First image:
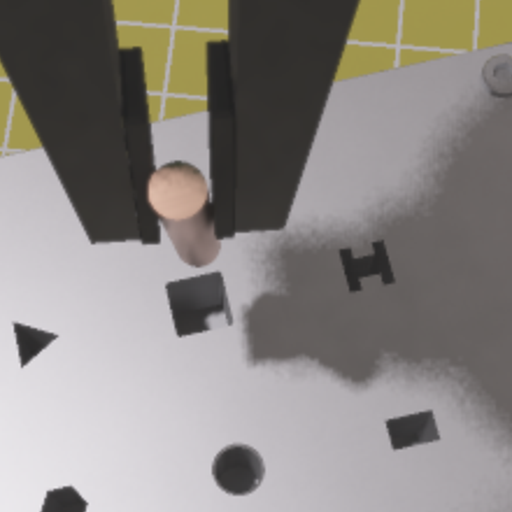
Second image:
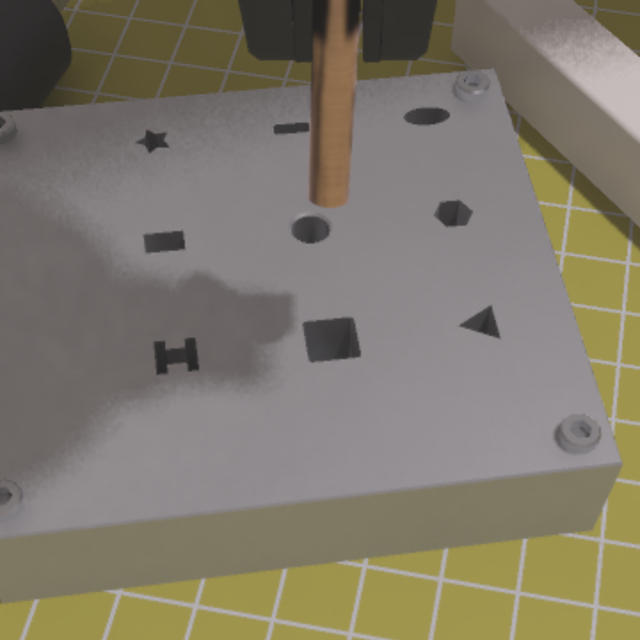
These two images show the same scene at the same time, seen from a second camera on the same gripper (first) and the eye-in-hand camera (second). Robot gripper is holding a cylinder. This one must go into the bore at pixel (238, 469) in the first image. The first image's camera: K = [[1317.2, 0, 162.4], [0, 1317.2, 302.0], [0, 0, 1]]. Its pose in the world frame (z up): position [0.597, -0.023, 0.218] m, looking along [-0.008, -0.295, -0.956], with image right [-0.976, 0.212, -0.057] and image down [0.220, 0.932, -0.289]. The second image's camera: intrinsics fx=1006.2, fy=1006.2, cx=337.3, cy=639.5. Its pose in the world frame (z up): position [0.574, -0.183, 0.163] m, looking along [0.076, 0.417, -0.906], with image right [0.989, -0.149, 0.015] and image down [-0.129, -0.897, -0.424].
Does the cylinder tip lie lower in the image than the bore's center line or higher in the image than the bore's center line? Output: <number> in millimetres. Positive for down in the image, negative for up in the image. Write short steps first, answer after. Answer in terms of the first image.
Tip at (198, 244), bore at (238, 469)
Gap along the axis ≈ 26.4 mm
Pushed straight in, it lands at (204, 307)
Its miss has a component of 162.5 px up in the image
Scale that way ≈ 7.12 px/mm
Offset = 162.5 / 7.12 = 22.8 mm
Answer: -22.8
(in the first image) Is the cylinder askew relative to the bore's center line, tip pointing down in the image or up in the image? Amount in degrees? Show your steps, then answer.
Tip at (198, 244)
30 mm back along its center line: (182, 204)
If it were straight, that would be at (188, 144)
The difference has a component of 57.2 px down in the image
At about 9.44 px/mm, that's 57.2 / 9.44 = 6.1 mm
Its upper end leans asin(6.1 / 30) = 12° that way, so its tip points up in the image
Answer: 12° up
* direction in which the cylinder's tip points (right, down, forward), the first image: [0.08, 0.09, 0.99]
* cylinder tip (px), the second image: (328, 196)
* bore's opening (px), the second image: (310, 227)
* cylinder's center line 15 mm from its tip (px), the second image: (333, 77)
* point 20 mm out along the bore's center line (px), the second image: (309, 119)
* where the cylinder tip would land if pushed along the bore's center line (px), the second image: (327, 336)
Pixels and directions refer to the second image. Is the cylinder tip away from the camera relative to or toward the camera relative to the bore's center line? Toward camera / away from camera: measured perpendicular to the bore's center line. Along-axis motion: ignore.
toward
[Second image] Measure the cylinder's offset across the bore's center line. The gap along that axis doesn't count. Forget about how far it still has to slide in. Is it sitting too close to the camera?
Yes
